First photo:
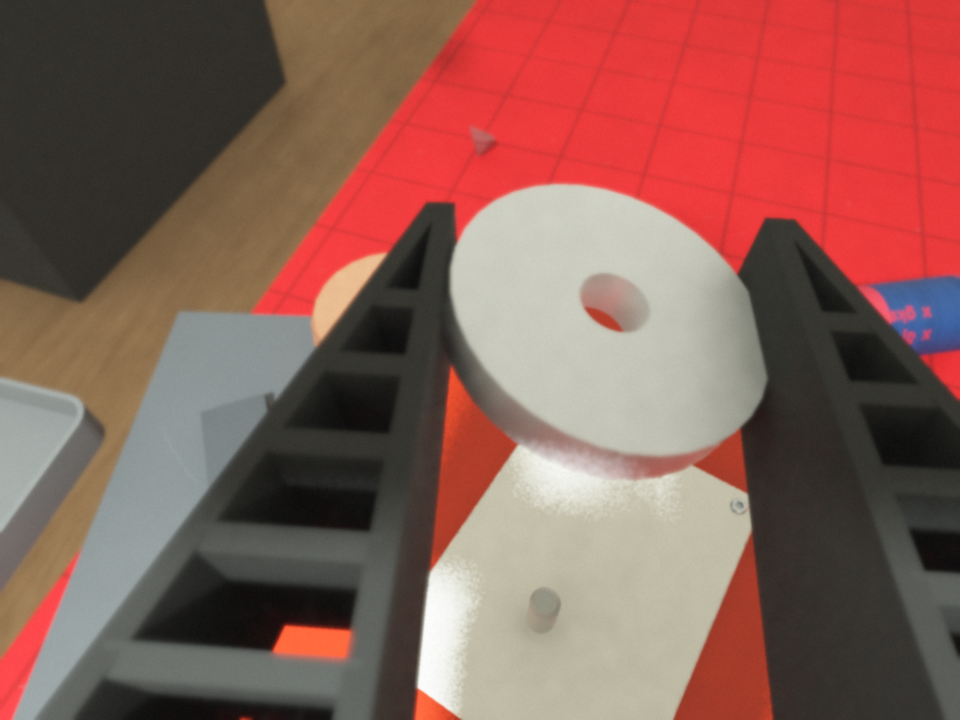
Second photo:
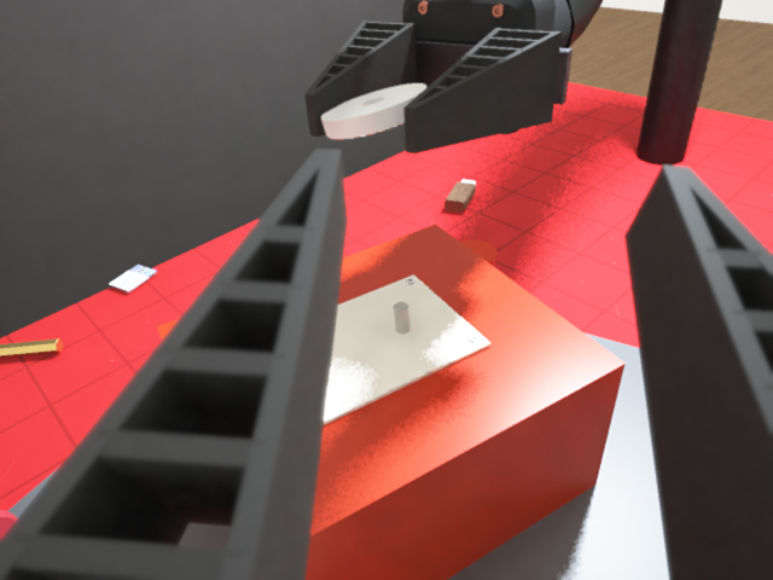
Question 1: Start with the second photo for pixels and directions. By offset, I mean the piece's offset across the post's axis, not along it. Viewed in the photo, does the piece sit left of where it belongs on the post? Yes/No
Yes
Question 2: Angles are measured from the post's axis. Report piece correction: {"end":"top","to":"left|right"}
{"end":"top","to":"right"}
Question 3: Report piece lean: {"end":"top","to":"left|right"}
{"end":"top","to":"left"}
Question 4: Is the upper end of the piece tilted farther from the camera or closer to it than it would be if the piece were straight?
farther
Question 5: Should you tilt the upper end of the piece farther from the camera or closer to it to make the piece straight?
closer
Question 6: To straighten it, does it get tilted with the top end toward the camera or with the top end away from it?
Top toward
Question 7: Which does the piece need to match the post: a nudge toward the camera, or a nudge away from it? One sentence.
It needs a nudge away from the camera.
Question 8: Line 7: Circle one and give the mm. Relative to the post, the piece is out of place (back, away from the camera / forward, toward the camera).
Forward, toward the camera, 7.0 mm
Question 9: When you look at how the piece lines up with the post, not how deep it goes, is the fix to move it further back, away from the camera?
Yes
